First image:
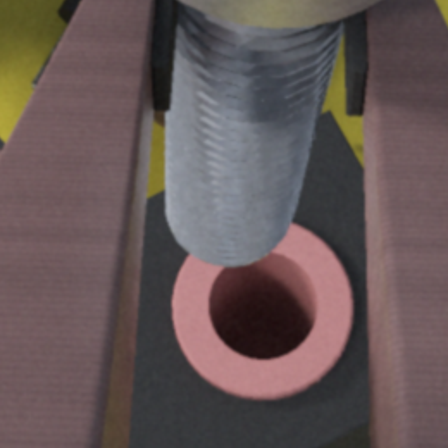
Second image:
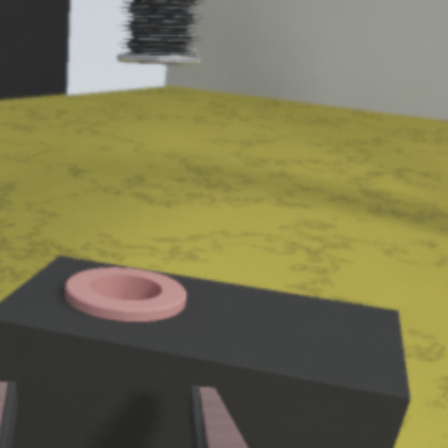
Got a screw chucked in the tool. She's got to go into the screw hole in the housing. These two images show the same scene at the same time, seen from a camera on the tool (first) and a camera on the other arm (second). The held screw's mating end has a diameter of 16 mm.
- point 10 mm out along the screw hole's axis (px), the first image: [263, 288]
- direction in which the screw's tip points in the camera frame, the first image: [-0.05, 0.40, 0.91]
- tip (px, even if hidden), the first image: [228, 206]
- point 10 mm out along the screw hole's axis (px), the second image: [129, 242]
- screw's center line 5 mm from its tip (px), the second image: [159, 31]
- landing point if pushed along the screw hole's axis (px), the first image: [231, 292]
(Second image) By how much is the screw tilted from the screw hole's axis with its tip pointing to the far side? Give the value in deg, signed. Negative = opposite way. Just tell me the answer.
-2.0
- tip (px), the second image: [157, 63]
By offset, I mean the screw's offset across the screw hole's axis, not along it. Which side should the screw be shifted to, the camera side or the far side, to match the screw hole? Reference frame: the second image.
The far side, 4 mm.
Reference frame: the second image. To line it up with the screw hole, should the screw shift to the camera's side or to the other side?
the other side
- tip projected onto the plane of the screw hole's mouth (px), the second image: [135, 294]
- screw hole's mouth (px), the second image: [126, 287]
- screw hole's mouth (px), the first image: [262, 304]
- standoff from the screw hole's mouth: 45 mm
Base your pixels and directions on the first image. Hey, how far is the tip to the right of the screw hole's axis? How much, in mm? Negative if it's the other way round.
-5
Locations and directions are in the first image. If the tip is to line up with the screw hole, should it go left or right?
right
